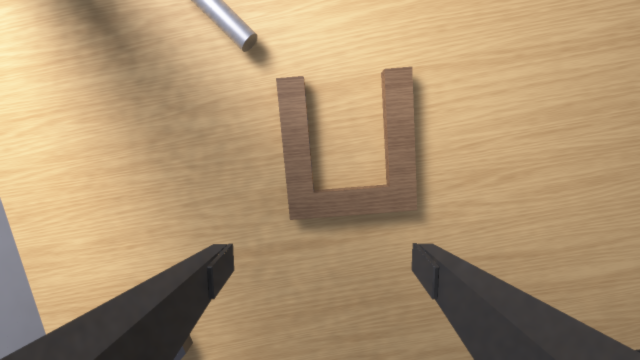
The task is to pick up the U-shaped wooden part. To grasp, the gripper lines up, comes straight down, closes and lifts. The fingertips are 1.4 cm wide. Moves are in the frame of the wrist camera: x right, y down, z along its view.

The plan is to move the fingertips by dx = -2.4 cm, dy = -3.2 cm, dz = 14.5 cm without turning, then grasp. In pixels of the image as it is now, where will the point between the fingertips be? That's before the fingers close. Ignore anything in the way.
[297, 185]

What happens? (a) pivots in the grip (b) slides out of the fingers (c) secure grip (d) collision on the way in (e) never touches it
d
